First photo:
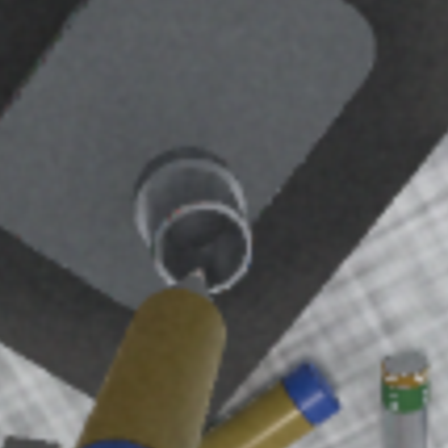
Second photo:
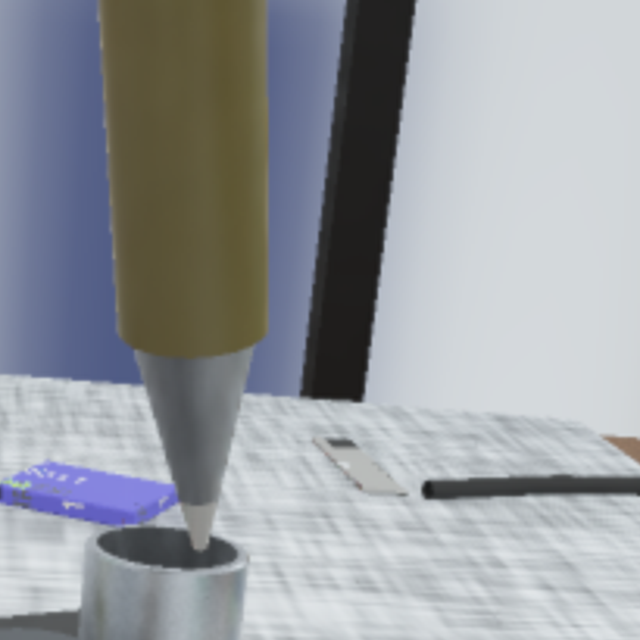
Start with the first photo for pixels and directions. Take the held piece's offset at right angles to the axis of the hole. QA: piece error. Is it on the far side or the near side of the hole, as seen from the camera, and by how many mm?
Far side, 4 mm
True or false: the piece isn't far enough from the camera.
False
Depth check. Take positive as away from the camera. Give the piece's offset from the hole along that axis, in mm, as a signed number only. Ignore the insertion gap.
+4
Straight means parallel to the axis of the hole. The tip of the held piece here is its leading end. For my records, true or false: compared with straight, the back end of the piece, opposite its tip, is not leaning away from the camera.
True
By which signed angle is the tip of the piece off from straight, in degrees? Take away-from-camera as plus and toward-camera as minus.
+6°
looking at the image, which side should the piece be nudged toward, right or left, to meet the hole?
right
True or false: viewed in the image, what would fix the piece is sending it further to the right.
True
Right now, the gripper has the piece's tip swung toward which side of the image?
Right
